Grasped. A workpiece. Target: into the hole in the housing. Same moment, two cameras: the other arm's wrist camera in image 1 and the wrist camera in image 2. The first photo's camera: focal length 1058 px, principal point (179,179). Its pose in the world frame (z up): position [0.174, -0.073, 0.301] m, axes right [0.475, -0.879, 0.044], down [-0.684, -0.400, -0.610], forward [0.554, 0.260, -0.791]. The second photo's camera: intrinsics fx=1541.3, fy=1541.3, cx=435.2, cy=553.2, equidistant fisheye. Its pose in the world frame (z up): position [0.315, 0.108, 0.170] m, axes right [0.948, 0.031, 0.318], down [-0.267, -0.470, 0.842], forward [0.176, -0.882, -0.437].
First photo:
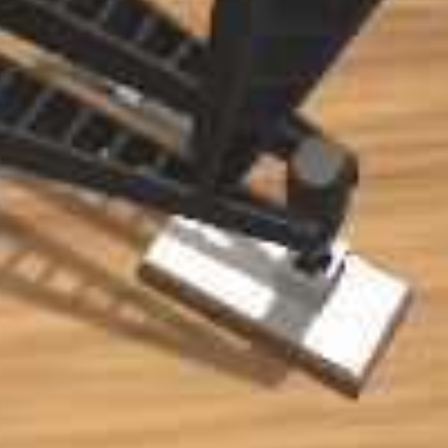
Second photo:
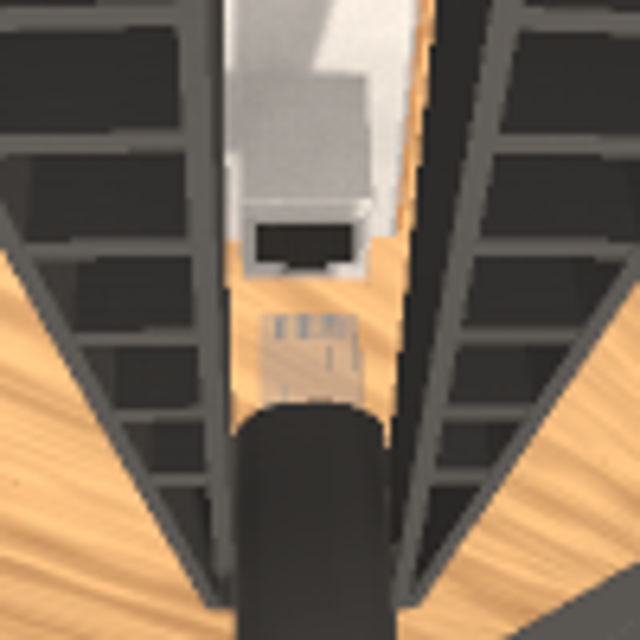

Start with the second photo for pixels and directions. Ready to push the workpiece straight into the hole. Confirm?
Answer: Yes. It's lined up and straight, so push it straight in.
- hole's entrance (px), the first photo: (313,255)
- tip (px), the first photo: (314,237)
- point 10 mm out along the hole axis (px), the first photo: (313,242)
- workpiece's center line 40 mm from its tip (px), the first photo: (317,175)
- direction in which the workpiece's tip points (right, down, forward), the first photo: [0.09, 0.42, 0.90]
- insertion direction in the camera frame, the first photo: [0.09, 0.42, 0.90]
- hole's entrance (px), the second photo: (305,242)
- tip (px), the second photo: (307,329)
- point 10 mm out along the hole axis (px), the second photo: (307,306)
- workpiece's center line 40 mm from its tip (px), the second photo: (316,637)
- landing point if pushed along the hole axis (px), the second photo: (305,242)
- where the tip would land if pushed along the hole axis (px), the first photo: (313,255)
